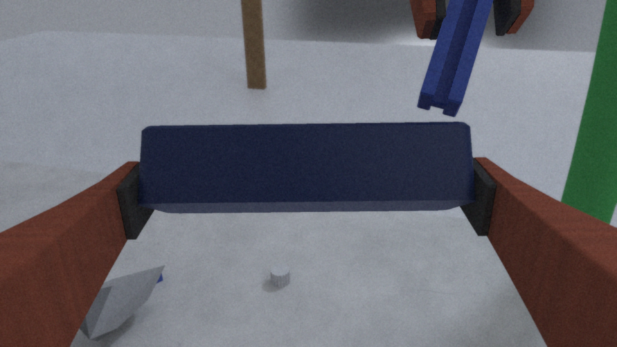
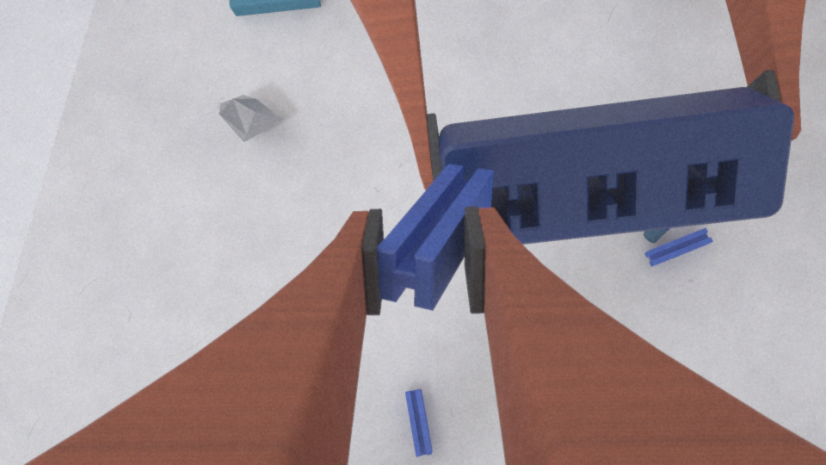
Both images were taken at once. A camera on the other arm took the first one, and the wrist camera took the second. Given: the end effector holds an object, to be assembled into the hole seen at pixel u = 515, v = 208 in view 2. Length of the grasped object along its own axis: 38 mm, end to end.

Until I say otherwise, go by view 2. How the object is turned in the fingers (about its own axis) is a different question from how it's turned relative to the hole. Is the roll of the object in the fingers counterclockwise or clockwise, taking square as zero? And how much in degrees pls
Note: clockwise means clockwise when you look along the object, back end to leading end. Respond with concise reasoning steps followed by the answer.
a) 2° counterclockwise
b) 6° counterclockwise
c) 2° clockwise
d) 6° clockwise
Across its leading end, its midline runs from (450, 184) to (490, 190)
Square in the fingers, that would run from (450, 185) to (490, 190)
So it's rolled about 2° clockwise
Final answer: c
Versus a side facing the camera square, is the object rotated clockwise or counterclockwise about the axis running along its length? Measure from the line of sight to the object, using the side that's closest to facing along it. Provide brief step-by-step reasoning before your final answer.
Across its leading end, its midline runs from (450, 184) to (490, 190)
Square to the camera, that would run from (452, 175) to (487, 199)
So it's rolled about 29° counterclockwise
Final answer: counterclockwise
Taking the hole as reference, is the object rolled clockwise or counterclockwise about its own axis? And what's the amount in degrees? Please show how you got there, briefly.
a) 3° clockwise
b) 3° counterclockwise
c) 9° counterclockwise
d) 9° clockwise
Across its leading end, its midline runs from (450, 184) to (490, 190)
Matched to the hole, that would run from (450, 187) to (490, 188)
So it's rolled about 9° clockwise
Final answer: d
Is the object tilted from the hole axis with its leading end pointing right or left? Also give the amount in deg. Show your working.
Leading end at (470, 187)
30 mm back along its center line: (421, 256)
If it were straight, that would be at (482, 253)
The difference has a component of 59.9 px left
At about 5.95 px/mm, that's 59.9 / 5.95 = 10.1 mm
Its back end leans asin(10.1 / 30) = 20° that way, so its leading end points right
Final answer: right, 20°
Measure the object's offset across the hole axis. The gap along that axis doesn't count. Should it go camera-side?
No.
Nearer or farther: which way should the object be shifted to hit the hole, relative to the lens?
Farther
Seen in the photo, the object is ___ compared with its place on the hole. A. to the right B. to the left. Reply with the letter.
B
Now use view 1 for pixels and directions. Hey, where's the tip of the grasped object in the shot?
(437, 106)
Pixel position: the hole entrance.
(391, 139)
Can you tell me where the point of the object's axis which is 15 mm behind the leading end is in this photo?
(455, 50)
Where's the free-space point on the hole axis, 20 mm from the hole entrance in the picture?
(388, 64)
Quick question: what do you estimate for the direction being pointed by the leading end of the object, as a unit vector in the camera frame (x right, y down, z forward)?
[-0.33, 0.93, -0.16]
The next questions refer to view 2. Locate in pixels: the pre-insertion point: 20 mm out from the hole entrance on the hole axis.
(529, 249)
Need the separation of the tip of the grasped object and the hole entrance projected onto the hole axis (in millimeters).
5.8 mm
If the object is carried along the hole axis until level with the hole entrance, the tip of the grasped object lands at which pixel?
(468, 178)
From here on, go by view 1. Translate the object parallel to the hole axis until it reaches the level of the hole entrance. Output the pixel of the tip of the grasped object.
(439, 129)
